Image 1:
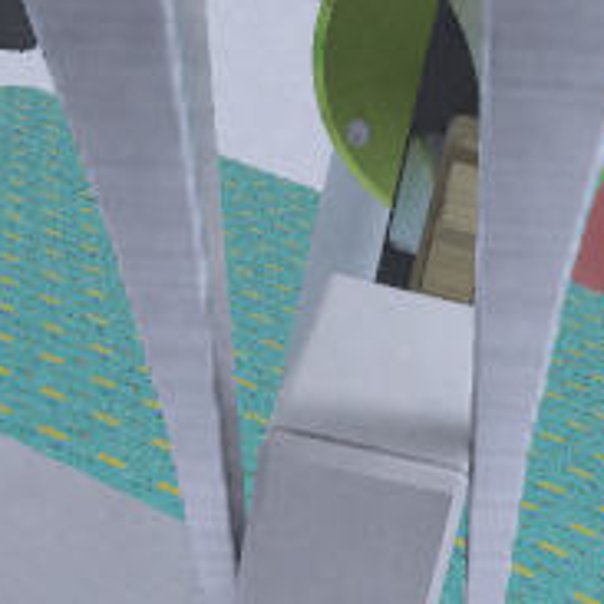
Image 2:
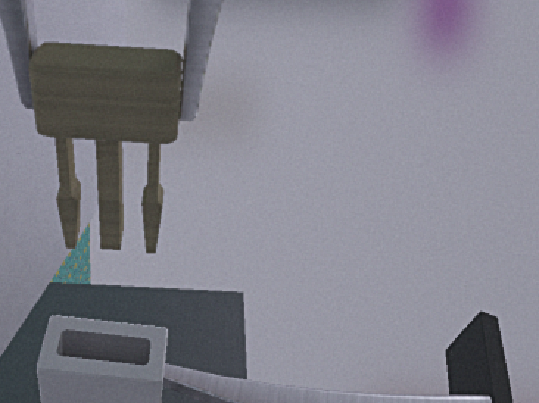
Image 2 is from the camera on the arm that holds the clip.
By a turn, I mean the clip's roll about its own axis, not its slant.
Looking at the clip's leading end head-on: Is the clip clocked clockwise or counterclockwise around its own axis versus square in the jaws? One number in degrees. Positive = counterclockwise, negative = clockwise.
-1
